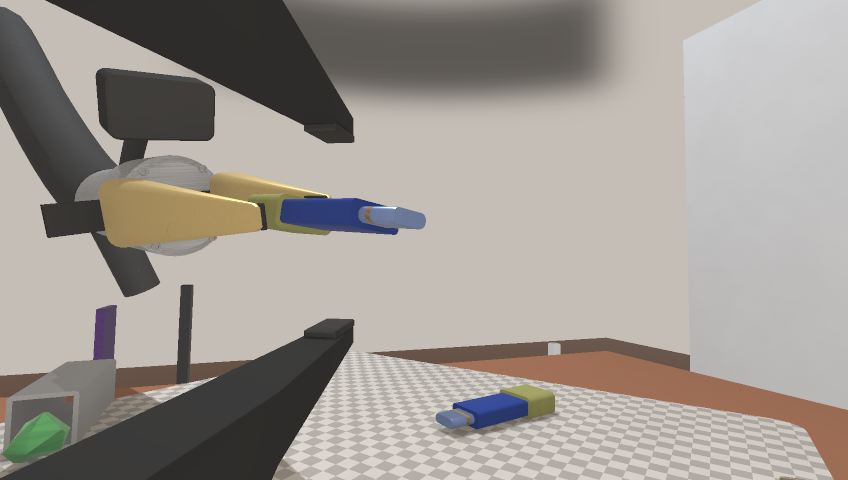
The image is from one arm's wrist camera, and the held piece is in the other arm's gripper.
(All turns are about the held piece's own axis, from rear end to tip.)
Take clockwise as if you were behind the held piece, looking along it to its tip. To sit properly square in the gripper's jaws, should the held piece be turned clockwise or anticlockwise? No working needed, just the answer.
clockwise
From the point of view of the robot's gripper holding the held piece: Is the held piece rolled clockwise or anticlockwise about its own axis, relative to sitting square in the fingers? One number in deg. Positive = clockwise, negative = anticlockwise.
-17
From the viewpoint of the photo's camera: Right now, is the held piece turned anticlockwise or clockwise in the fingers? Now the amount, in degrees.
17° clockwise
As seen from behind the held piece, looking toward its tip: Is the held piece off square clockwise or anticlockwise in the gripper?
anticlockwise
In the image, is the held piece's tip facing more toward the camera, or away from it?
toward
